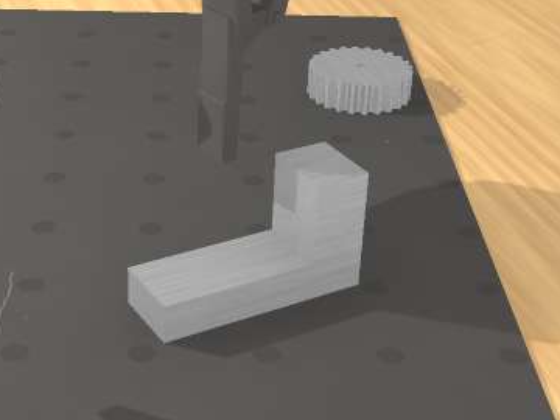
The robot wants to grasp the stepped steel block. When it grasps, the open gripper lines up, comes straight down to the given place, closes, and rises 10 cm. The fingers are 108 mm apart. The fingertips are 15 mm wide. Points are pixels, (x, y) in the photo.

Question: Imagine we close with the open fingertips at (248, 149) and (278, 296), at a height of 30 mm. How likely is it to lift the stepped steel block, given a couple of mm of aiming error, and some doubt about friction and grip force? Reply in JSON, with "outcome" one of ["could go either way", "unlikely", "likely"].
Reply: {"outcome": "unlikely"}
